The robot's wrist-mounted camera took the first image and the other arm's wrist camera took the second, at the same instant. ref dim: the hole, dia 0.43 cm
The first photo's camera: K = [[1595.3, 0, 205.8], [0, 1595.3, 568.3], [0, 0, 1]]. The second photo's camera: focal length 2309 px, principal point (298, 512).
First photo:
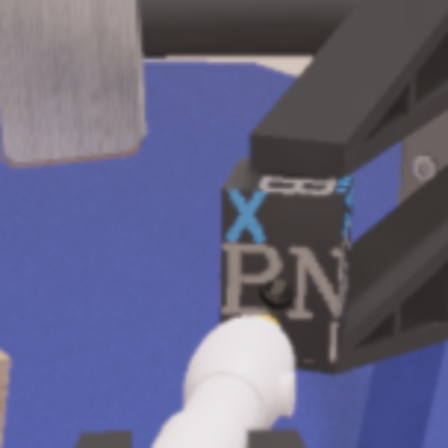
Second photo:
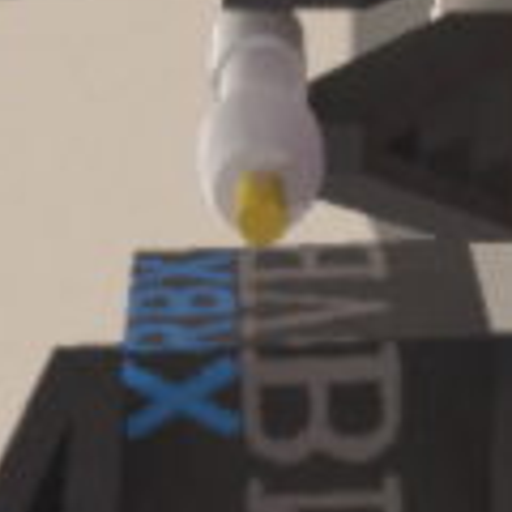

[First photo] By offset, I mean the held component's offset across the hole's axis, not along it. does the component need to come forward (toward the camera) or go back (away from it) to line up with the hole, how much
back, 5 mm

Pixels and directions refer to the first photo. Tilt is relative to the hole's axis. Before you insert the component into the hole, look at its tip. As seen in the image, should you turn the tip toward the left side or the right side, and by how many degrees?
The left side, 2 degrees

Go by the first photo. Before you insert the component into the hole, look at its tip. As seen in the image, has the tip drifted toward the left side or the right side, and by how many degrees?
The right side, 2 degrees
